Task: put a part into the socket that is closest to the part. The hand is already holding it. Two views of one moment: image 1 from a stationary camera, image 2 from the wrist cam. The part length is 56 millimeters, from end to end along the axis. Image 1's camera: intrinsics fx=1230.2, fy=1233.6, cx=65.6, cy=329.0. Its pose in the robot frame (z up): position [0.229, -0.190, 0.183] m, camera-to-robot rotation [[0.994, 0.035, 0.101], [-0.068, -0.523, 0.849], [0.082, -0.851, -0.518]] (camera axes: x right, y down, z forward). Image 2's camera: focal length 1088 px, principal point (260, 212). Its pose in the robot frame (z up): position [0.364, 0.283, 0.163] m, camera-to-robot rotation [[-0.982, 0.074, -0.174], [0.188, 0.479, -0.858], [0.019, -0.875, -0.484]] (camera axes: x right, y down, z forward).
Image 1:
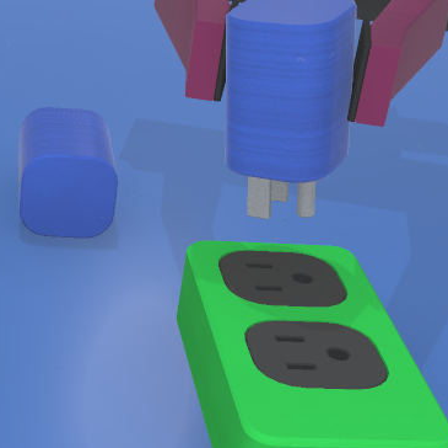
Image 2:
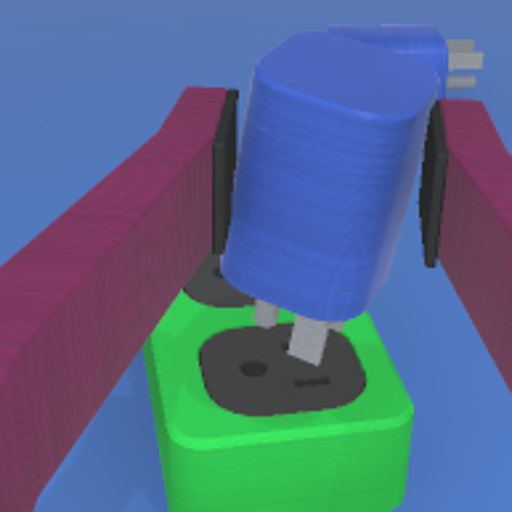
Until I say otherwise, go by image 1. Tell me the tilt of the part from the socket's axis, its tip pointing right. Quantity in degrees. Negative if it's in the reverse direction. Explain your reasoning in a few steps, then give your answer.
Tip at (285, 211)
50 mm back along its center line: (290, 32)
If it were straight, that would be at (319, 35)
The difference has a component of 28.6 px left
At about 3.95 px/mm, that's 28.6 / 3.95 = 7.2 mm
Its upper end leans asin(7.2 / 50) = 8° that way, so its tip points right
Answer: 8

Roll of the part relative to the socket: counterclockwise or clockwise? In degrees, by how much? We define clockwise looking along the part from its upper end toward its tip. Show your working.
Across its tip, its midline runs from (257, 207) to (313, 216)
Matched to the socket, that would run from (255, 214) to (314, 209)
So it's rolled about 34° clockwise
Answer: 34° clockwise

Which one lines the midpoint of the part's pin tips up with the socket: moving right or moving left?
right

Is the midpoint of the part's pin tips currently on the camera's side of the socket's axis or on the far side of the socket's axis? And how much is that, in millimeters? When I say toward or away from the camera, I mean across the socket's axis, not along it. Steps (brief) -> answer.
Image 1: tip at (285, 211), socket at (281, 277)
Image 2: tip at (291, 332), socket at (281, 365)
Let g be the gap along the axis, d the offset away from image 1's camera, and s the offset to the right in image 1
s ≈ -2.6 mm
In image 1 it looks 17.9 mm out along the axis: 0.89 g + 0.46 d = 17.9
In image 2 it looks 6.4 mm out along the axis: 0.8 g - 0.6 d + 0.05 s = 6.4
Solving: g = 15.2 mm, d = 9.4 mm
Answer: 9.4 mm to the far side
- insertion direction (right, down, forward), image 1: [-0.08, 0.85, 0.52]
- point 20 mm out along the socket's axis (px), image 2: (284, 285)
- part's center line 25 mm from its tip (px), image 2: (315, 225)
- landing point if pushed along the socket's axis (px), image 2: (289, 394)
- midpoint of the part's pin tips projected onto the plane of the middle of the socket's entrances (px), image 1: (275, 260)

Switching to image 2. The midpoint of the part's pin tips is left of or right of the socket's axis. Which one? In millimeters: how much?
1.9 mm right

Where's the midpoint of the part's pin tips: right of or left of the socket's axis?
right
